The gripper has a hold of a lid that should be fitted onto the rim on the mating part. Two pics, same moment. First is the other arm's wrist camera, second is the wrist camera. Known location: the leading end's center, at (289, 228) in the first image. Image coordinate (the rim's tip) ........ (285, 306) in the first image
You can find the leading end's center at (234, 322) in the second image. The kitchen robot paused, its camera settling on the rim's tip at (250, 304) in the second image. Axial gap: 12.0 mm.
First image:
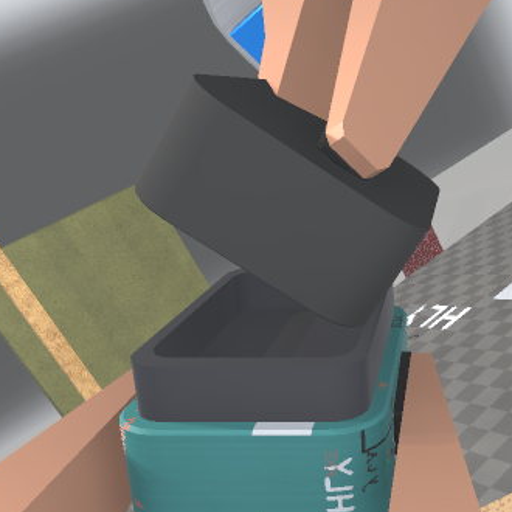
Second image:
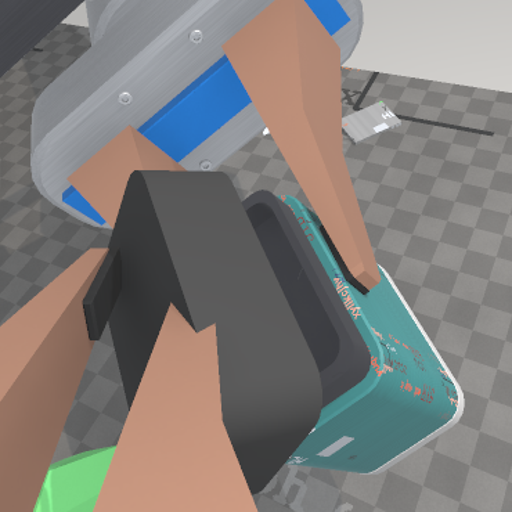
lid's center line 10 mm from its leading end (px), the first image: (317, 183)
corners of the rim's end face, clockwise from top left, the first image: (116, 366), (234, 267), (395, 267), (364, 366)
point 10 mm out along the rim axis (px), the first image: (281, 250)
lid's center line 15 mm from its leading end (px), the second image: (164, 332)
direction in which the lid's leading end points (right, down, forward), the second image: [0.84, 0.01, 0.54]
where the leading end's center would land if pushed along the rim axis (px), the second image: (266, 335)
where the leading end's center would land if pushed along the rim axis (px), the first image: (294, 291)
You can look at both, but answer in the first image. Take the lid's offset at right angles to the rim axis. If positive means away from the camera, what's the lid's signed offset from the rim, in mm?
+8.7 mm
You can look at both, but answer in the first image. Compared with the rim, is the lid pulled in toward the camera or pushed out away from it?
Pushed out
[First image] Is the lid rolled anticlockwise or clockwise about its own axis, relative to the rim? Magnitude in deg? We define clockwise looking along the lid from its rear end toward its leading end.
clockwise, 1°
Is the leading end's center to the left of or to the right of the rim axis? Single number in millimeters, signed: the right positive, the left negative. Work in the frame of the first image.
1.8
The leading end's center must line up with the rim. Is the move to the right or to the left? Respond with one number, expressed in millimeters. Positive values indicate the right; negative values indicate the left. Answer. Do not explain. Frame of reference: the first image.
-1.8
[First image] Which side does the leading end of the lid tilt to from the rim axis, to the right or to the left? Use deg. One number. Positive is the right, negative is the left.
-33
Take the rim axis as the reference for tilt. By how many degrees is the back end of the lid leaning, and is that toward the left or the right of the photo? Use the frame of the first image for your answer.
33°, toward the right.
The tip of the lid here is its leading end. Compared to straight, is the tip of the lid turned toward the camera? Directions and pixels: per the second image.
Yes
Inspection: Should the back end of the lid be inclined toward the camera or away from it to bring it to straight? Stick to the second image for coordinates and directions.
The back end should be inclined 21° toward the camera.
